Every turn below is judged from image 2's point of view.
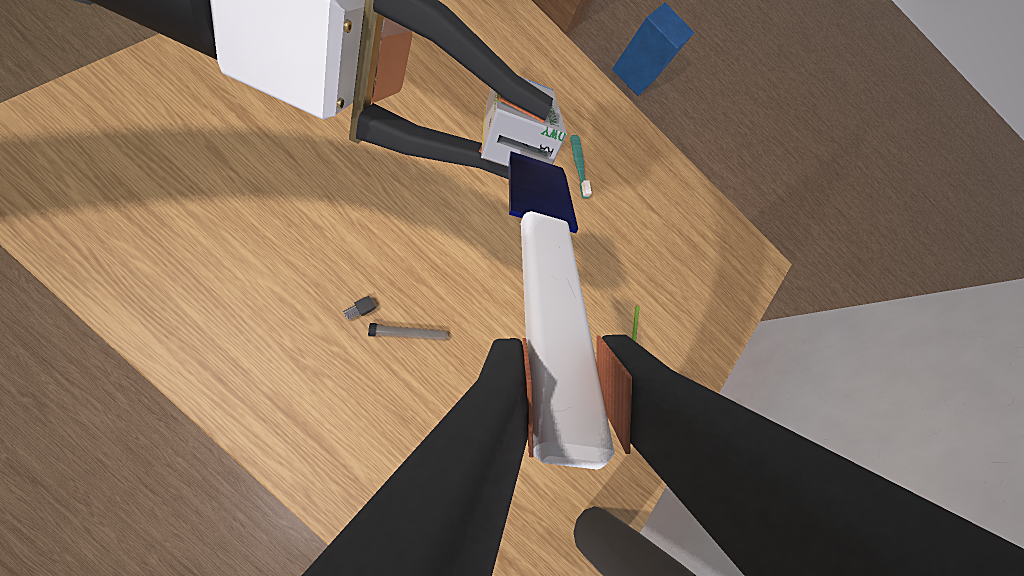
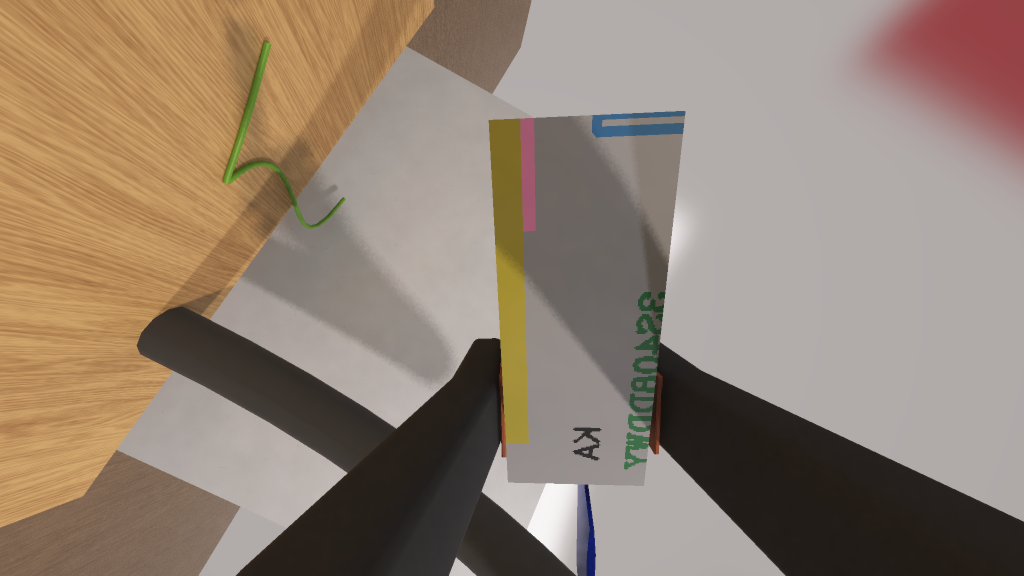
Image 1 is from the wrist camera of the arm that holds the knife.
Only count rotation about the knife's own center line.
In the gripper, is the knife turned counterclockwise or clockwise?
Counterclockwise

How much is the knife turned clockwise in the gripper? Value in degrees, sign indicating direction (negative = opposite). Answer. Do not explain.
-20
